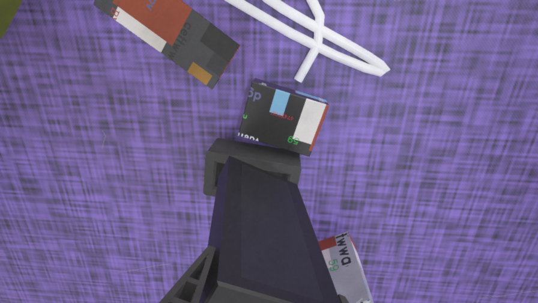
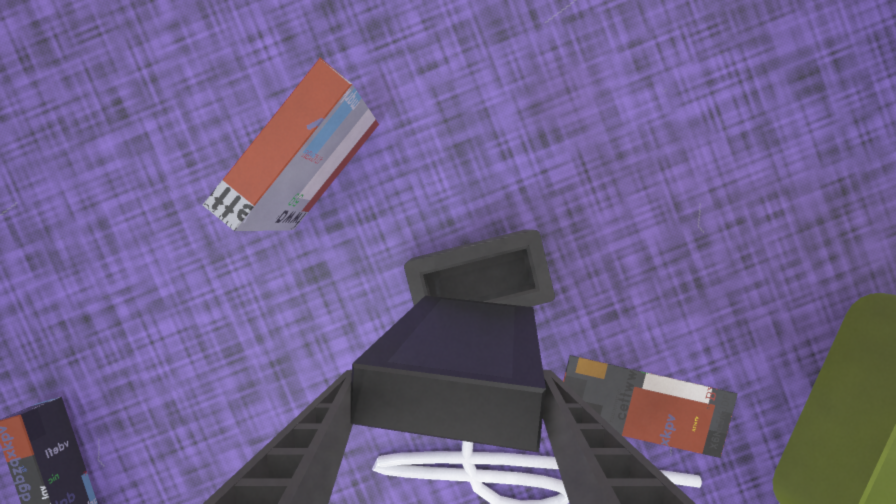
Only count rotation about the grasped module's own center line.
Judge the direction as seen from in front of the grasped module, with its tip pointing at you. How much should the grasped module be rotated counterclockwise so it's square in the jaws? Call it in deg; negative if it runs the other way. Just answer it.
-4
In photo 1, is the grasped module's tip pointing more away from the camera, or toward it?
Away
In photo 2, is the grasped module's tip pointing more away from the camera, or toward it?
Away
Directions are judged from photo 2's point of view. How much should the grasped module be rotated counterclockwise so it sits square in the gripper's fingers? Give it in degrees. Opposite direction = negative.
4
